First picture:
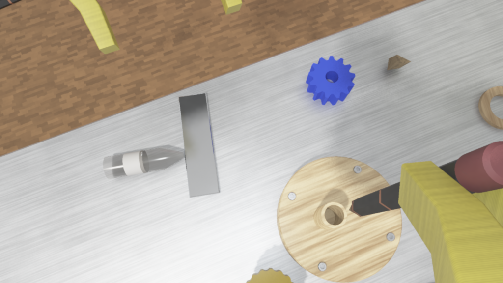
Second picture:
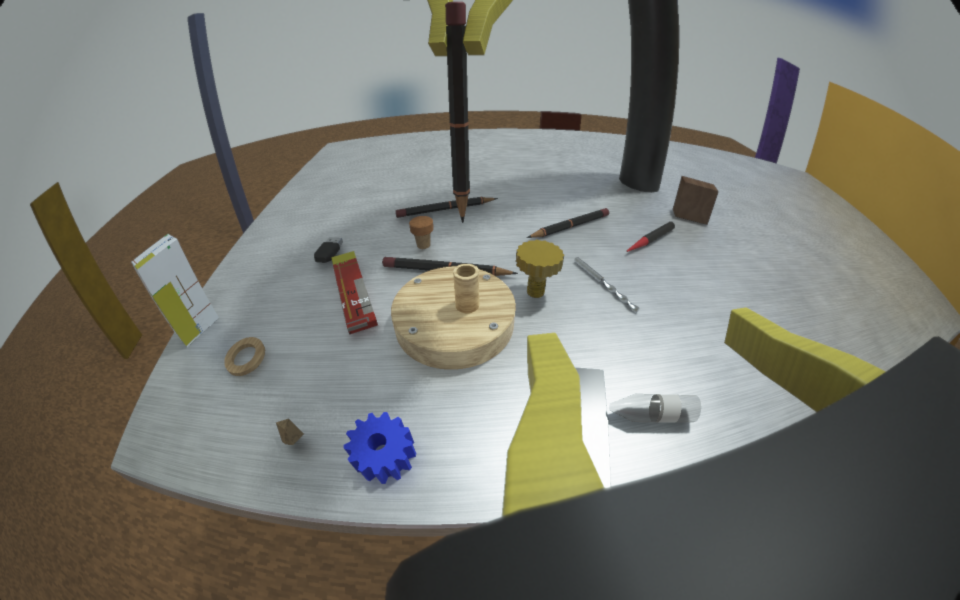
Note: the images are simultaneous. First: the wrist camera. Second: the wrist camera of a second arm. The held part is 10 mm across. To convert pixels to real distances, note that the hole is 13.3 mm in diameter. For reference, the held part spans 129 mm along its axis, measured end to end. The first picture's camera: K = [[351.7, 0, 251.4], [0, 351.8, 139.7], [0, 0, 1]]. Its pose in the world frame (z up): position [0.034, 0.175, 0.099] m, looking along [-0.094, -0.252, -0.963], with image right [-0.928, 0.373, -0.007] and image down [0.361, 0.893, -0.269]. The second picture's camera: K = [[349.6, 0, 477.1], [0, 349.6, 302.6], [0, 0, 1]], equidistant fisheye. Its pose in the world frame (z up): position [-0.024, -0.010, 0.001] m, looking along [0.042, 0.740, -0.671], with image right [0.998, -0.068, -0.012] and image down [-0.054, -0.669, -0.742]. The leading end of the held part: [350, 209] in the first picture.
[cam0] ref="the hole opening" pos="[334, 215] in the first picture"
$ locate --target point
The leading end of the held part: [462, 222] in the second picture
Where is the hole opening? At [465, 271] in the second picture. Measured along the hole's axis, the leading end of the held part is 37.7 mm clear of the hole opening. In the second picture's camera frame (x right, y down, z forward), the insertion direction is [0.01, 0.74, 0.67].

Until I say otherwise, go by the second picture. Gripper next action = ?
It's lined up and straight, so guide it straight in.
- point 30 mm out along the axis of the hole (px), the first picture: [345, 211]
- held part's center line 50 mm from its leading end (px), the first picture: [380, 200]
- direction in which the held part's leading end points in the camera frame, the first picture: [0.01, 0.27, 0.96]
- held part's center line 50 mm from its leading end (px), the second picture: [459, 144]
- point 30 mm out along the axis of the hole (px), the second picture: [464, 233]
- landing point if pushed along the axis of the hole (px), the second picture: [464, 271]
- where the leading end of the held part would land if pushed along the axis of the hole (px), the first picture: [335, 214]
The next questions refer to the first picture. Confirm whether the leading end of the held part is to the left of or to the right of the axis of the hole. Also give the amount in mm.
right, 0.7 mm
